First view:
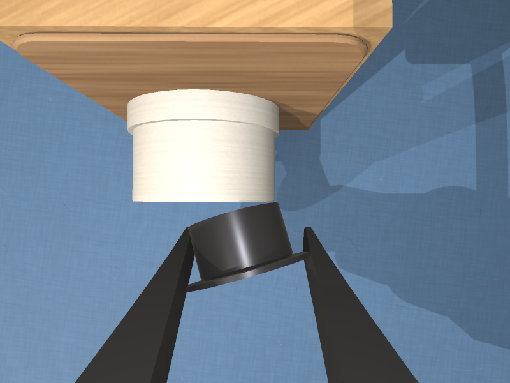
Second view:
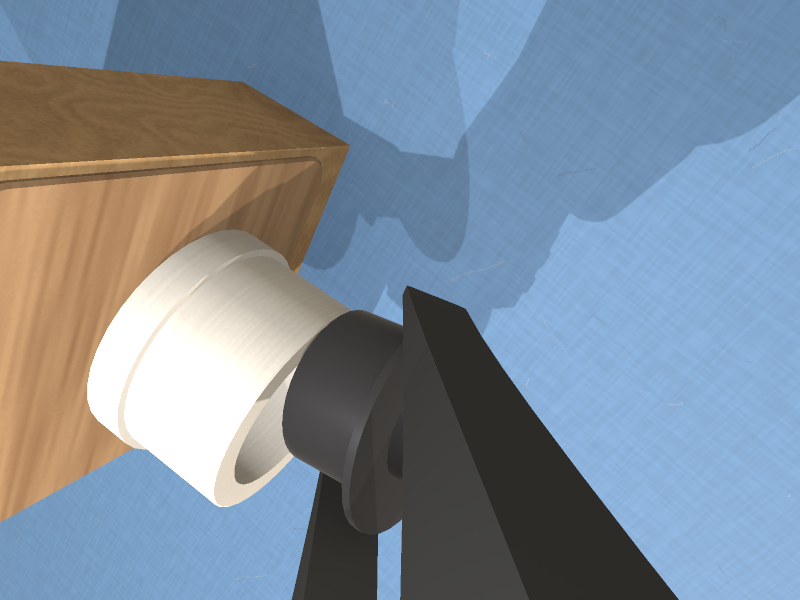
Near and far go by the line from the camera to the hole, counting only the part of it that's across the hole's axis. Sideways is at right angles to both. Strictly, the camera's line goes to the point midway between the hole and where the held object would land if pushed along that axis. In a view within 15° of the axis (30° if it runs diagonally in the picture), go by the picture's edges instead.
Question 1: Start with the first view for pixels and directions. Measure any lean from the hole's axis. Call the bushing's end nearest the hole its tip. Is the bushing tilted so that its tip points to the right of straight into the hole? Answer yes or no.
no

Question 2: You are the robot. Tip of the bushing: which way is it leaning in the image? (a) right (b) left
b

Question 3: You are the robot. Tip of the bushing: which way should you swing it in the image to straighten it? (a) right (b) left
a

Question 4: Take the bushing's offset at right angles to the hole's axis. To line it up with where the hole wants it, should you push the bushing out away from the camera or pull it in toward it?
Pull in

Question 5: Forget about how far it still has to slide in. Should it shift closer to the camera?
Yes

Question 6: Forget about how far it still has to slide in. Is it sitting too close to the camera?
No

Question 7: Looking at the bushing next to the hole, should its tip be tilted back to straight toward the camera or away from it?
Its tip should be tilted back toward the camera.

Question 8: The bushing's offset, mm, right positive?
12.0 mm
